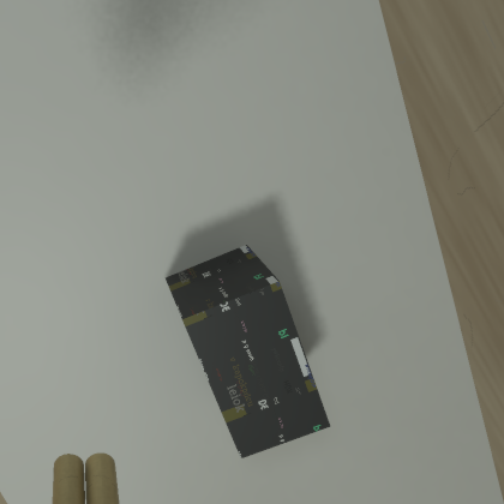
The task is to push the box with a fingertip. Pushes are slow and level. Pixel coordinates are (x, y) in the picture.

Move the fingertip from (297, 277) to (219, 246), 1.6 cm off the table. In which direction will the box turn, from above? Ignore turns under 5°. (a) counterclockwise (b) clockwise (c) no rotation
a
